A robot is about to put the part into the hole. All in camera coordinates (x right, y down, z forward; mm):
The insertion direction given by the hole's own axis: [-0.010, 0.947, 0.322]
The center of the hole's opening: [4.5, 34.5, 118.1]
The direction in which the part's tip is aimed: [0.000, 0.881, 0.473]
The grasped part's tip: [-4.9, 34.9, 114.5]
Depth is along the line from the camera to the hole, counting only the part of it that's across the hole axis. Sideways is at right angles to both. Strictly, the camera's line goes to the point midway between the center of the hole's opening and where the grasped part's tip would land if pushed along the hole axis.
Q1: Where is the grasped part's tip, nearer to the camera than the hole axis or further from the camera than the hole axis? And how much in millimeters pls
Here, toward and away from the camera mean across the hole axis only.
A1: 3.6 mm nearer
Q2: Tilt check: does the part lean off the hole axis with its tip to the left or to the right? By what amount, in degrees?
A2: 1° right
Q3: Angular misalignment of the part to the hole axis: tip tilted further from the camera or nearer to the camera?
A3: Further
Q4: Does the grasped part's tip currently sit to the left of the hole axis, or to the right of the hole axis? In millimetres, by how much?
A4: 9.4 mm left
